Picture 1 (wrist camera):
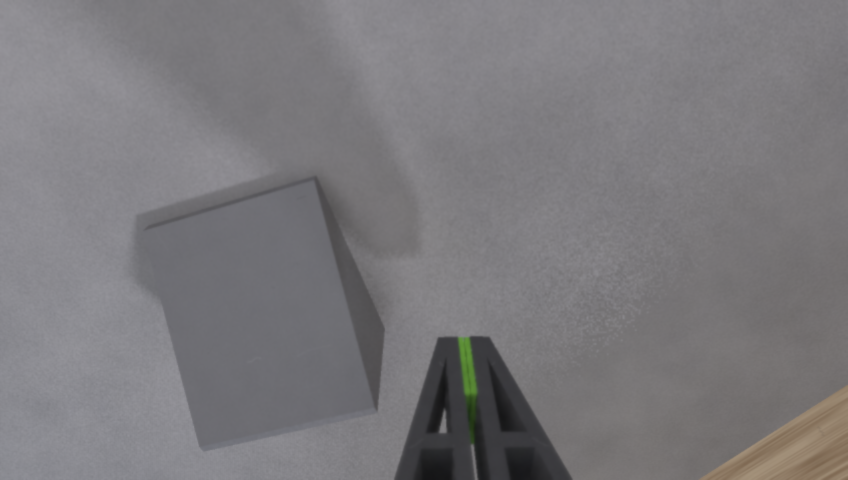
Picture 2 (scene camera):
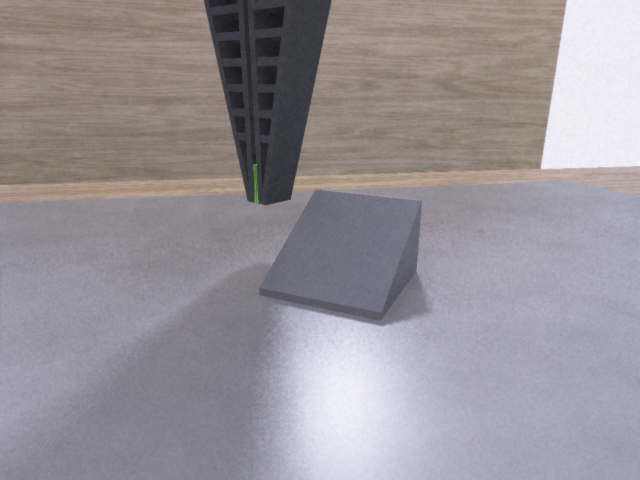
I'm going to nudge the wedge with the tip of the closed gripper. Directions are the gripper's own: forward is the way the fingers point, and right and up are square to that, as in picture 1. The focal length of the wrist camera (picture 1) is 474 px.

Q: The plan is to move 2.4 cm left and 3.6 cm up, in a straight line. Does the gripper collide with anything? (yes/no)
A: no
